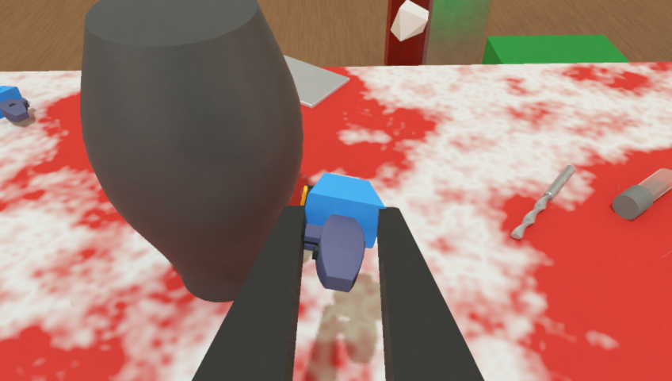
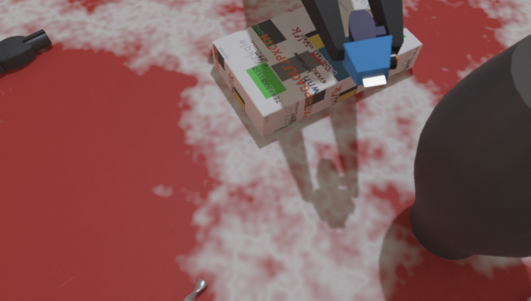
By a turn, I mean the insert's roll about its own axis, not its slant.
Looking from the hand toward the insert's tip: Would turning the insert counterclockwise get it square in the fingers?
yes
